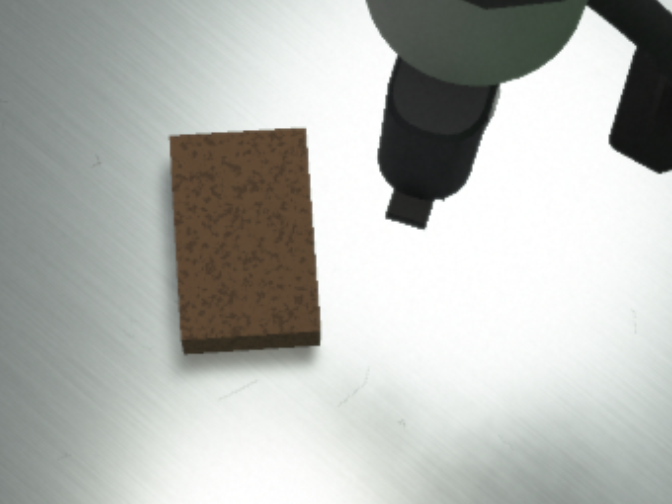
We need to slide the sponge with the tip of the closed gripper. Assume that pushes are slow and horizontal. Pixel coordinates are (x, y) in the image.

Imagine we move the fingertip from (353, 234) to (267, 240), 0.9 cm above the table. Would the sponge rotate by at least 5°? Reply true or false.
false
